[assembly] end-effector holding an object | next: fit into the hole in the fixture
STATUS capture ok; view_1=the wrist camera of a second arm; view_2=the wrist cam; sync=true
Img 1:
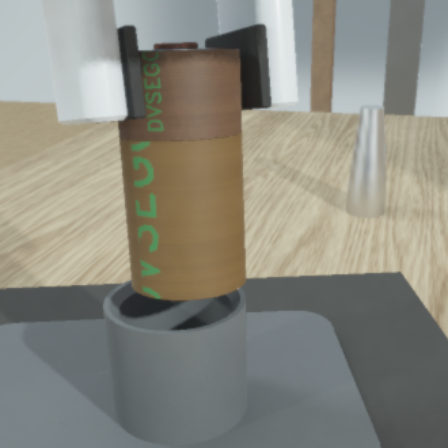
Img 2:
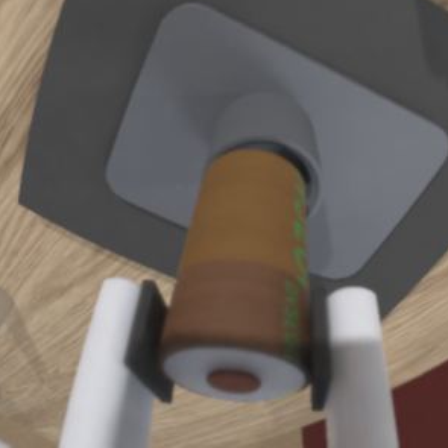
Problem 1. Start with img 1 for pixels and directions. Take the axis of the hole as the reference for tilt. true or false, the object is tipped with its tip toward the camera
true
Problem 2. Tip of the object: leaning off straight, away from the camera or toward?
Toward
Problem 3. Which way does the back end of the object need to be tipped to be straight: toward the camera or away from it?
The back end needs to be tipped toward the camera.
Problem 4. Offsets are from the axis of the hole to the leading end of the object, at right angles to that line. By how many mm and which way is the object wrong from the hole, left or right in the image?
3 mm right
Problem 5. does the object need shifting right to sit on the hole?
no
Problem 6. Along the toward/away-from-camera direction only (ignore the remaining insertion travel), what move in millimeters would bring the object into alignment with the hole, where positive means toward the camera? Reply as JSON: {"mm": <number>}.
{"mm": -2}
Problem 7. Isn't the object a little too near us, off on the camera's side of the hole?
Yes
